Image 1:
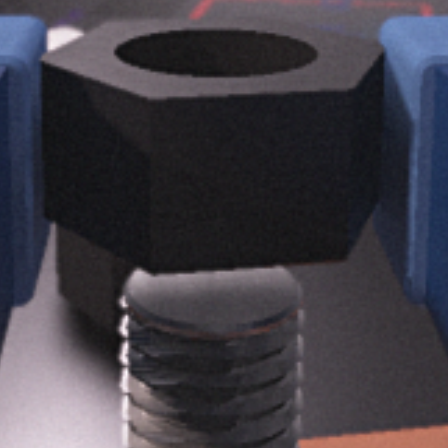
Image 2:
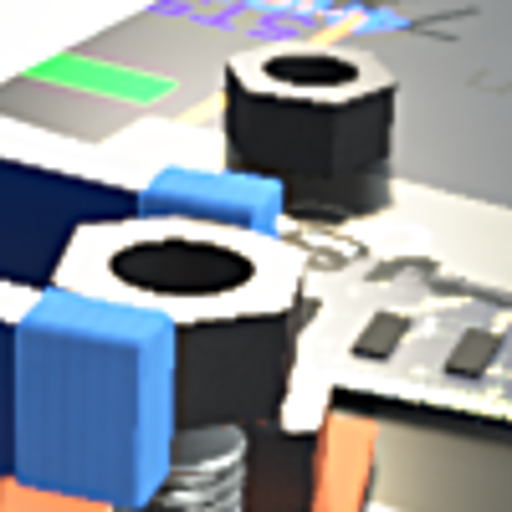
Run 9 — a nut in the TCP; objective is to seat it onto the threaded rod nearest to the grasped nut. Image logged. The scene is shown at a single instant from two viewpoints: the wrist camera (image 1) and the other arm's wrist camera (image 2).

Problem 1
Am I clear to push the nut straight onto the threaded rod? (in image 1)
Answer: Yes. It's lined up and straight, so slide it straight on.
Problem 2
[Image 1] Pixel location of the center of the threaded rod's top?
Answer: (213, 285)
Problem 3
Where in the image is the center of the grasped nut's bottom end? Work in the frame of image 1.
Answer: (214, 206)
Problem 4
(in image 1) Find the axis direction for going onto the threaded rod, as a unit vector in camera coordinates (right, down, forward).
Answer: [0.00, 0.98, 0.19]
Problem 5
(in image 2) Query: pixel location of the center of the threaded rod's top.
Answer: (178, 436)
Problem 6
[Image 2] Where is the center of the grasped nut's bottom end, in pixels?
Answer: (177, 378)
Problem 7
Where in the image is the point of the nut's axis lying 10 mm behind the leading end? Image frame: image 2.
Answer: (181, 297)
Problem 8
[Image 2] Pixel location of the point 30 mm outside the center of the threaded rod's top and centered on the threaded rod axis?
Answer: (187, 189)
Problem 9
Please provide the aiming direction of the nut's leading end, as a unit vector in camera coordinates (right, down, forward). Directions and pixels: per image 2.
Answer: [-0.06, 0.84, 0.54]
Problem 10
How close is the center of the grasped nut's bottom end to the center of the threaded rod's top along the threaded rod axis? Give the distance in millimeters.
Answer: 7 mm
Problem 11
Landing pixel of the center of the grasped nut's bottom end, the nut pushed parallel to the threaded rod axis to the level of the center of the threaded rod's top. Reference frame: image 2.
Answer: (175, 436)
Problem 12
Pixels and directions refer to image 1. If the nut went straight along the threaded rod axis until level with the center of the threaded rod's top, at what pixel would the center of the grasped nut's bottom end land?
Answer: (213, 286)
